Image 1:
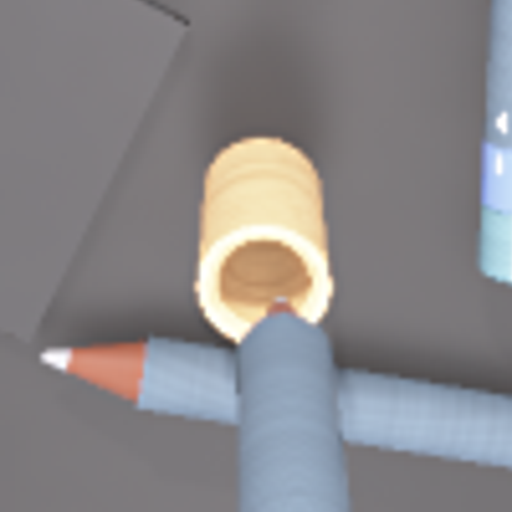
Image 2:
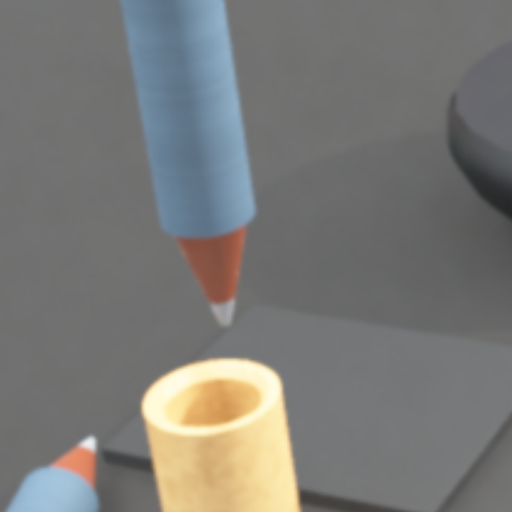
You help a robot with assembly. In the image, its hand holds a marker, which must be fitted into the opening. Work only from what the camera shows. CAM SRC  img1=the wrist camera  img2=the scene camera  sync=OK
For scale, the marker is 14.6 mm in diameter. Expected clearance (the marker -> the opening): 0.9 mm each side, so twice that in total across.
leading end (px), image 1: [280, 300]
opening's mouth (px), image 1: [264, 286]
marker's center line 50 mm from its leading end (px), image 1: [291, 460]
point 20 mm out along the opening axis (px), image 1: [265, 340]
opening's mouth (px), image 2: [212, 396]
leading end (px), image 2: [225, 323]
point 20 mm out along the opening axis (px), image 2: [193, 290]
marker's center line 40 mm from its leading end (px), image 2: [187, 94]
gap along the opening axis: 15 mm
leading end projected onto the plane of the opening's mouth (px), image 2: [238, 401]
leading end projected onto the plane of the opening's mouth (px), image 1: [279, 262]

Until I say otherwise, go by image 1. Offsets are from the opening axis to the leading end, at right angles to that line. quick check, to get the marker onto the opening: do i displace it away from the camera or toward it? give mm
away from the camera, 4 mm

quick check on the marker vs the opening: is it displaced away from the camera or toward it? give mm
toward the camera, 4 mm

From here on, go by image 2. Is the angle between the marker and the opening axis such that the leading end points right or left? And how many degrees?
0.0°

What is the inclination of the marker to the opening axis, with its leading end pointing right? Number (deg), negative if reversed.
0.0
